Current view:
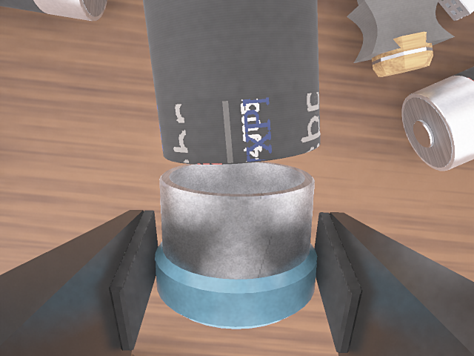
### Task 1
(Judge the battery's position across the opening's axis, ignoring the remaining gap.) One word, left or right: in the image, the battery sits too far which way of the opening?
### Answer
right

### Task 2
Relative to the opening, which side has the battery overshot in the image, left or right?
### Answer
Right

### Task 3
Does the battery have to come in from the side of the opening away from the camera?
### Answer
No

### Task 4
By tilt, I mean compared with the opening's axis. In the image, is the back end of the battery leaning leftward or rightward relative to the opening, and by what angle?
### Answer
Leftward, 5.2°
